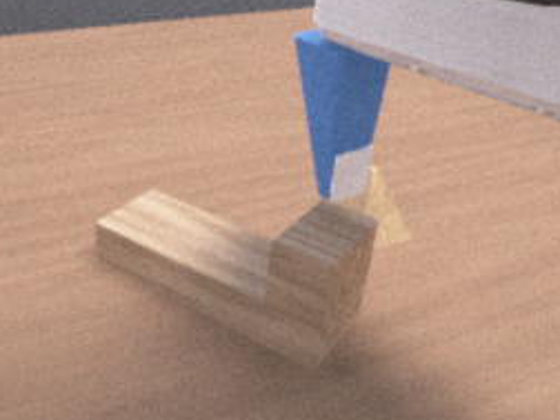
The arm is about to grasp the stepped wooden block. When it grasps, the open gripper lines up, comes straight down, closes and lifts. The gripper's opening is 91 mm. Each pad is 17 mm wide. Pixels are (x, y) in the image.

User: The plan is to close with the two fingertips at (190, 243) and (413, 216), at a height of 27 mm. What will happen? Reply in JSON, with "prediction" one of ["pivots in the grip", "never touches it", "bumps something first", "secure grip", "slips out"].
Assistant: {"prediction": "slips out"}
